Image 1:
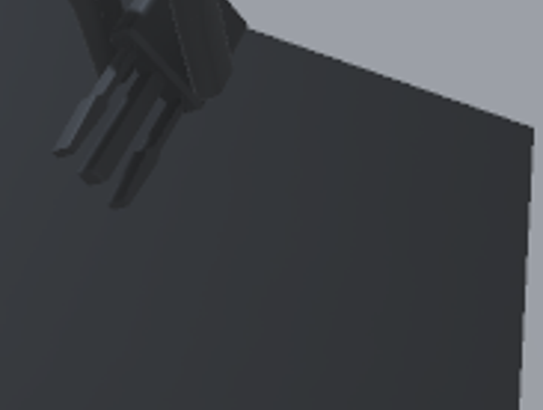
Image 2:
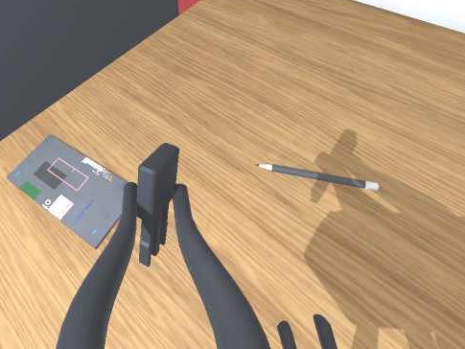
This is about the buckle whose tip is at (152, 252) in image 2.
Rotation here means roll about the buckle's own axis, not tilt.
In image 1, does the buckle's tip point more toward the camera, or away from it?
Toward

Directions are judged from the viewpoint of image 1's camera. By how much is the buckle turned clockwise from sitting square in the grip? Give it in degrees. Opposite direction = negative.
-31
